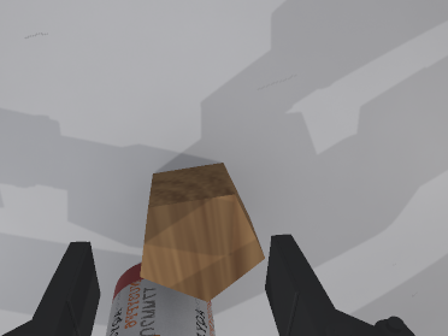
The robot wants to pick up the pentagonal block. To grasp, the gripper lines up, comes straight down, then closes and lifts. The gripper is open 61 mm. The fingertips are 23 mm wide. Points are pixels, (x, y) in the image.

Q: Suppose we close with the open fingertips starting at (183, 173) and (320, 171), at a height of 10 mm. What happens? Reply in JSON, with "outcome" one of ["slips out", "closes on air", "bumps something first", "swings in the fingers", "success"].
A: {"outcome": "bumps something first"}
